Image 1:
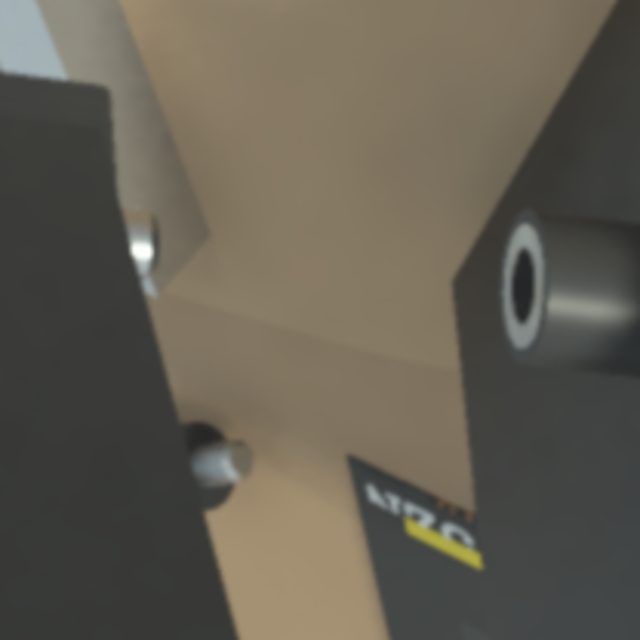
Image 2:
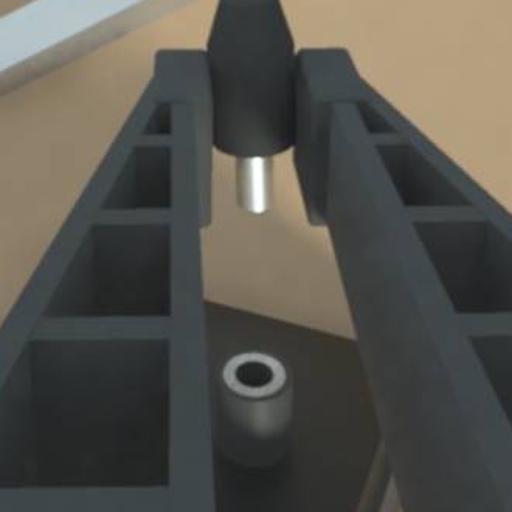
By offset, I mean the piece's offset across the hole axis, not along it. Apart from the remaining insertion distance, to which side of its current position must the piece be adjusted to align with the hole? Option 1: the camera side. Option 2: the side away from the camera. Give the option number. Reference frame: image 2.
2
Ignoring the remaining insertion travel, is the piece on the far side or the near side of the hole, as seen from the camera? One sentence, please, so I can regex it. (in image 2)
It is on the near side.
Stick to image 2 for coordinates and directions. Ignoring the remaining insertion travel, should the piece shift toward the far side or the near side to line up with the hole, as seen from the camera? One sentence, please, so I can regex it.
It should shift toward the far side.
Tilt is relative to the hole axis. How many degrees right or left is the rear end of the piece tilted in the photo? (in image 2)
2° left.
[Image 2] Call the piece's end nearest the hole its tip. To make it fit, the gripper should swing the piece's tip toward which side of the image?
Left
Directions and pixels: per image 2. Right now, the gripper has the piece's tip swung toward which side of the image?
Right
